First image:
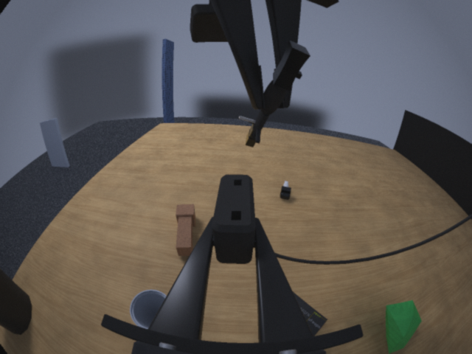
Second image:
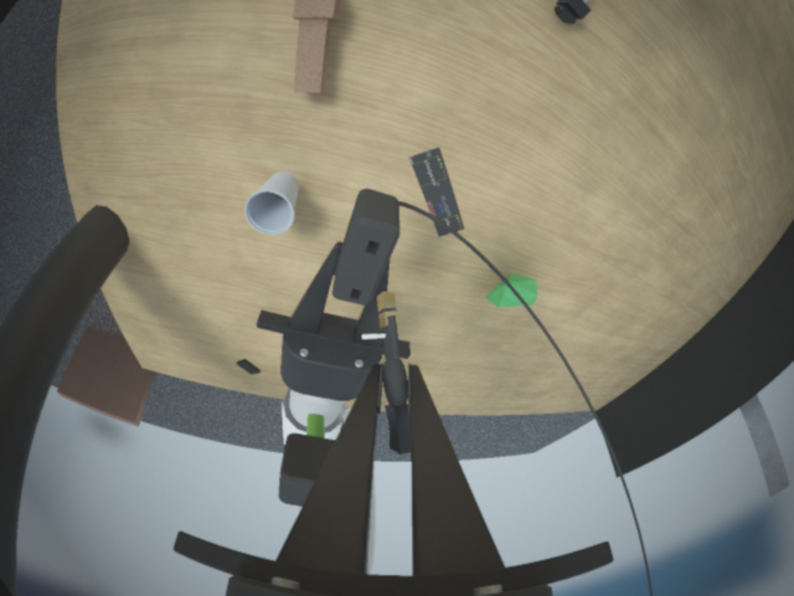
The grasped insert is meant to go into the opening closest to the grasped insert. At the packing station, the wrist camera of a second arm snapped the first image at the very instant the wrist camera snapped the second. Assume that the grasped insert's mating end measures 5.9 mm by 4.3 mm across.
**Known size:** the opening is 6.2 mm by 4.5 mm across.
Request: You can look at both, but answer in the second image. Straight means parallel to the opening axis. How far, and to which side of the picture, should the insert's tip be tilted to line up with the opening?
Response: 8° to the right
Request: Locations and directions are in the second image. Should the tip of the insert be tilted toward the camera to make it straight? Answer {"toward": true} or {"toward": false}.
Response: {"toward": false}
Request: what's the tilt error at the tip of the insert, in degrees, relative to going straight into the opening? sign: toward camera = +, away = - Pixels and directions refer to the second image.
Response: +32°
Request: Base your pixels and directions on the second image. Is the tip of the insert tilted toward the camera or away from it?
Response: toward
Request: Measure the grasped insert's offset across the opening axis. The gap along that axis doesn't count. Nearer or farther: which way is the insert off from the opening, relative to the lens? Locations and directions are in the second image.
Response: Farther
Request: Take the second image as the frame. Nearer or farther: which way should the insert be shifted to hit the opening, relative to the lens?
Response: Nearer
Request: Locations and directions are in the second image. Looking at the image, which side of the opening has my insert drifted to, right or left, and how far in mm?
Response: Right, 6 mm
